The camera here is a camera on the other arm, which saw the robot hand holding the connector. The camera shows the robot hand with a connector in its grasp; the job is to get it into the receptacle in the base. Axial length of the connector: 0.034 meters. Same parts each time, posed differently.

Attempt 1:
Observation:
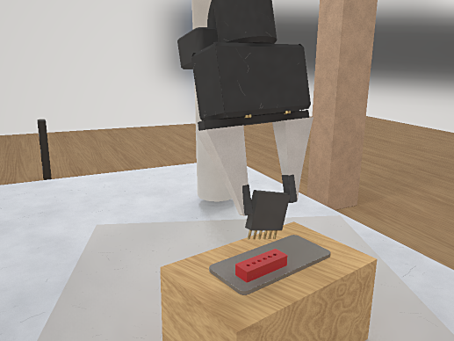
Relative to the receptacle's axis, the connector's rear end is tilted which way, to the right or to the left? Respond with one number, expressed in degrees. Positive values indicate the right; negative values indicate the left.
11
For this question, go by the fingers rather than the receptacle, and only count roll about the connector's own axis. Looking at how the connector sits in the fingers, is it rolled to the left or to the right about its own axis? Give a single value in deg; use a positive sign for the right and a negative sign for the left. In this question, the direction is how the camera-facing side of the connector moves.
4
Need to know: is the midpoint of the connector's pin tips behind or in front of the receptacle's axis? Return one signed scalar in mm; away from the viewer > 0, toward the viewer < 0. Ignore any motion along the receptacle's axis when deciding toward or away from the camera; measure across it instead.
2.6
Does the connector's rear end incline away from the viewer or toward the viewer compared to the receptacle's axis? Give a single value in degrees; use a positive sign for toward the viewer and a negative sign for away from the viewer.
-11
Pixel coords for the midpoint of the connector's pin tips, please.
(261, 238)
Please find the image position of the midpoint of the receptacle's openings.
(262, 259)
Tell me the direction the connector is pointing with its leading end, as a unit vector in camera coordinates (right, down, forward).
[-0.22, 0.97, 0.07]
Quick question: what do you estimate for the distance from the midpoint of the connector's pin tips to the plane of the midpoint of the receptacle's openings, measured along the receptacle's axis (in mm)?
14.8 mm

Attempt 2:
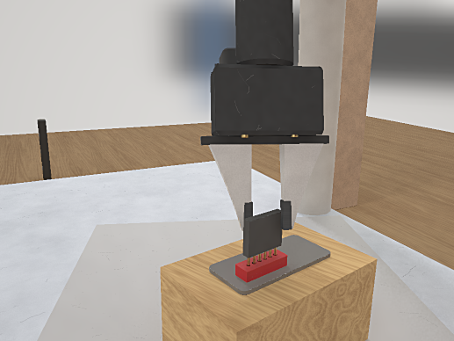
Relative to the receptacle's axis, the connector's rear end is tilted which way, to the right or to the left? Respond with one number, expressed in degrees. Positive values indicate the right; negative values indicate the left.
0
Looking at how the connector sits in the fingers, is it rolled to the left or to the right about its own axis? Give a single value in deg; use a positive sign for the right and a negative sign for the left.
30
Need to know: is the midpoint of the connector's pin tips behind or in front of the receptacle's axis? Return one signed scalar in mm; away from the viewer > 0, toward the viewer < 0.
0.0
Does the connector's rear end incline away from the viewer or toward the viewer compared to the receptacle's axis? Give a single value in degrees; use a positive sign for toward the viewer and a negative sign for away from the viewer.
0
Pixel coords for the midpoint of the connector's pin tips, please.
(262, 259)
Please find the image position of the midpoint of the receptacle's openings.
(262, 259)
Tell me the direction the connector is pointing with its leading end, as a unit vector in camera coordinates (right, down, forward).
[-0.03, 0.97, 0.25]
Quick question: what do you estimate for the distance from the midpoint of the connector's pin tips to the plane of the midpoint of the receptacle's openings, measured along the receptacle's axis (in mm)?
0.2 mm

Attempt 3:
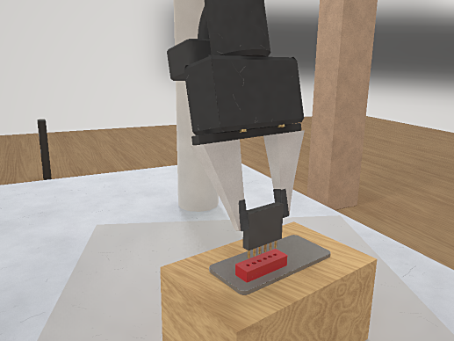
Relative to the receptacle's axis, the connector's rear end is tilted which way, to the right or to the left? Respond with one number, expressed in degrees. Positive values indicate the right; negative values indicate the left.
0
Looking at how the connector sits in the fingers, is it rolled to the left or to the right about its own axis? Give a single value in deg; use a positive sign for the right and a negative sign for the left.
0
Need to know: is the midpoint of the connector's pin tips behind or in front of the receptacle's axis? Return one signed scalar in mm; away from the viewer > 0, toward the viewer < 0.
0.0
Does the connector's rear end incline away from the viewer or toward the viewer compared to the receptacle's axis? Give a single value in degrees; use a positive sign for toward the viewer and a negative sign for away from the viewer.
0
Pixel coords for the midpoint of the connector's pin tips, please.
(262, 252)
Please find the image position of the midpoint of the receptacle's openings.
(262, 259)
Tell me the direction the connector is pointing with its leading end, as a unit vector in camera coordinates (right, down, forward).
[-0.03, 0.97, 0.25]
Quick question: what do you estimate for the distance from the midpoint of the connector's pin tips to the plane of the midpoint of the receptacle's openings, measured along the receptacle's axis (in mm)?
5.6 mm

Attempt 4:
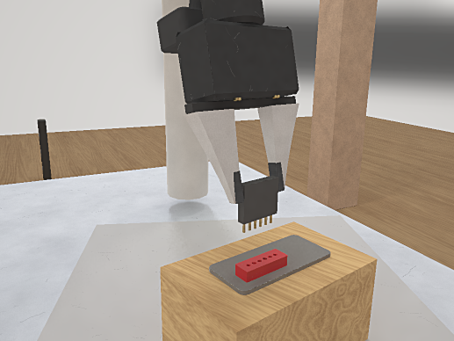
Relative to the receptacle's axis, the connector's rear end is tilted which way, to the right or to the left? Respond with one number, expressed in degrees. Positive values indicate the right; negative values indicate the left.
0
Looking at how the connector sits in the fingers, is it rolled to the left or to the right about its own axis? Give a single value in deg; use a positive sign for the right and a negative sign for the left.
0
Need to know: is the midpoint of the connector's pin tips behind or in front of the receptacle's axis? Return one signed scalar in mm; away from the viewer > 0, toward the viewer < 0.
-1.9
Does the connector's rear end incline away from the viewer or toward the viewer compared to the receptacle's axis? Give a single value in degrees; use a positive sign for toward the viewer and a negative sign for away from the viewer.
0
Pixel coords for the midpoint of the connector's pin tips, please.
(257, 227)
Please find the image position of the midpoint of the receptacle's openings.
(262, 259)
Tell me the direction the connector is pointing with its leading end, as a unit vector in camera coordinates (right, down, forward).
[-0.03, 0.97, 0.25]
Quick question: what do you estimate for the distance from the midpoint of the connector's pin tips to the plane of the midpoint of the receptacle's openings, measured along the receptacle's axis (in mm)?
25.6 mm

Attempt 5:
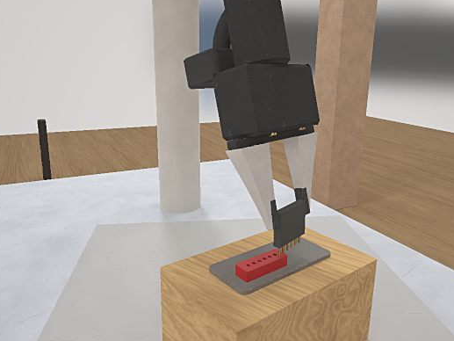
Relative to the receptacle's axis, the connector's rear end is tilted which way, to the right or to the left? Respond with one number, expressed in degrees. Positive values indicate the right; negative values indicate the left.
-2
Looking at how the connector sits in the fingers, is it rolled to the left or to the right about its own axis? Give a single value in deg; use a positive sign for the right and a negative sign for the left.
0
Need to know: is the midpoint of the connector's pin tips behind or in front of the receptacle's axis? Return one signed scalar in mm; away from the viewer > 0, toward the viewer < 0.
17.5
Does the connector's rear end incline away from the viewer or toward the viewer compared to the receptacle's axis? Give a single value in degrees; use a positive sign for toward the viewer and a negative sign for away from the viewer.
2
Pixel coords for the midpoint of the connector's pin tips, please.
(289, 248)
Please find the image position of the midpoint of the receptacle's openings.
(262, 259)
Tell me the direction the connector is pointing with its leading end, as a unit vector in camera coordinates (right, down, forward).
[0.00, 0.96, 0.28]
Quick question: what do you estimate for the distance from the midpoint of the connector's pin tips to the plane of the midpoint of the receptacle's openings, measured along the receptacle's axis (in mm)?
1.3 mm

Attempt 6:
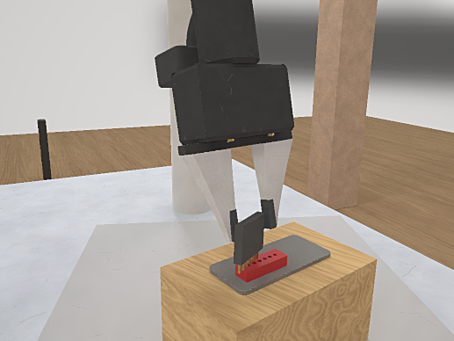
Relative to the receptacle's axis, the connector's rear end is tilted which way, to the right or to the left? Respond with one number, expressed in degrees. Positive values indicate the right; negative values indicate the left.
1
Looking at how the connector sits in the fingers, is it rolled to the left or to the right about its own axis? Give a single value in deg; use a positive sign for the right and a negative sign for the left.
22
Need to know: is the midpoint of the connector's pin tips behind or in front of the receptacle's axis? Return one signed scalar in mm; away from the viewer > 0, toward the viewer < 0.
-10.0
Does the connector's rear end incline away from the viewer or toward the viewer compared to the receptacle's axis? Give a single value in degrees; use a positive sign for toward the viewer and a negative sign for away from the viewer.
-2
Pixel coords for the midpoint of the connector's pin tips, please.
(248, 265)
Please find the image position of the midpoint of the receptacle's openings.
(262, 259)
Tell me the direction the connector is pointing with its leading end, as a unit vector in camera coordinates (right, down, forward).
[-0.05, 0.98, 0.22]
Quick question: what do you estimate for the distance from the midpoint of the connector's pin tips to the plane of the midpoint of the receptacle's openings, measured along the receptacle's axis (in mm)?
0.7 mm
